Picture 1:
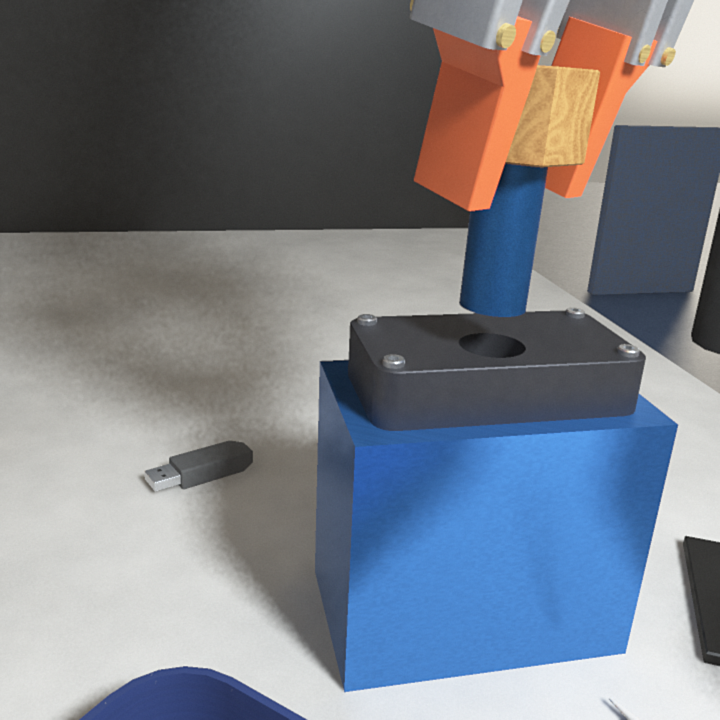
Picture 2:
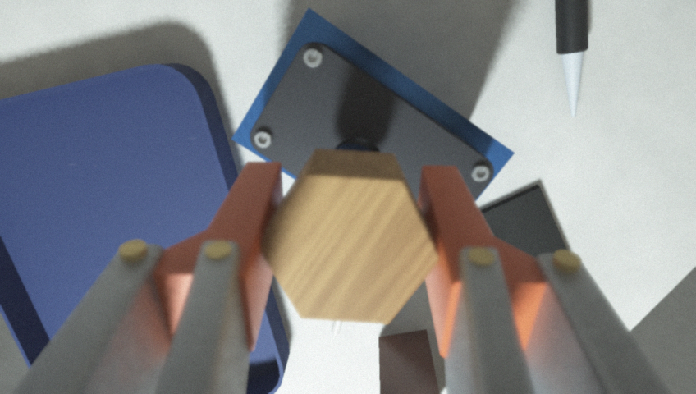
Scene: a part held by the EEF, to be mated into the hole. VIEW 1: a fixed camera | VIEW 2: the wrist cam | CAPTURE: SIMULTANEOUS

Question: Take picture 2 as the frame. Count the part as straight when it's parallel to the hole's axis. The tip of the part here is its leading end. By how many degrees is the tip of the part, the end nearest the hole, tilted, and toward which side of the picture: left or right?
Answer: 2° to the left
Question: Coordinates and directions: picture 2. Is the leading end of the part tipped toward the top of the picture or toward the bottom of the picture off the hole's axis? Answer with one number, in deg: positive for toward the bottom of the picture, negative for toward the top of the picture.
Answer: 0
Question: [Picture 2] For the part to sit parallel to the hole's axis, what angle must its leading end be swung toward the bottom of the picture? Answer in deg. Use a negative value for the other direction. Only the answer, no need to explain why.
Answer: 0
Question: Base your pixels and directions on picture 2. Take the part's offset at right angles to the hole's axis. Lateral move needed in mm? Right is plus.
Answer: 1.4 mm
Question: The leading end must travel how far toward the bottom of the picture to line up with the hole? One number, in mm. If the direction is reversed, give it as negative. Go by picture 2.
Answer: 0.5
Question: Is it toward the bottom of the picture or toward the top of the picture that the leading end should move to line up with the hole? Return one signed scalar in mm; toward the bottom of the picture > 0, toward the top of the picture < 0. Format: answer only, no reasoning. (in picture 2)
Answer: 0.5
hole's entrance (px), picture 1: (492, 344)
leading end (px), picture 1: (492, 306)
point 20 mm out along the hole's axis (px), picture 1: (499, 279)
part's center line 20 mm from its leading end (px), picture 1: (501, 237)
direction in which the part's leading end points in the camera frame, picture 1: [-0.07, 0.93, 0.37]
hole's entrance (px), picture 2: (356, 164)
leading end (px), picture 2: (351, 171)
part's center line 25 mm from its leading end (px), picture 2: (350, 193)
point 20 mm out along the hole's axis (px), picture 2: (354, 179)
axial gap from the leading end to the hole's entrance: 12.2 mm
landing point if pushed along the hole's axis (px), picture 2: (352, 163)
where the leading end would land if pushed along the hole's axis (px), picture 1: (487, 345)
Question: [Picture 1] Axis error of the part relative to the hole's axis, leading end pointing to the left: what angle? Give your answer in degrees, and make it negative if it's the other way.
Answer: 1
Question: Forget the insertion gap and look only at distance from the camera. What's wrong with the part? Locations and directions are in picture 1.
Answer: Too close to the camera.
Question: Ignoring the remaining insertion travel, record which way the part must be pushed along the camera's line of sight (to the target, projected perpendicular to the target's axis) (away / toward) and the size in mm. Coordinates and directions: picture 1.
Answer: Away, 0.8 mm
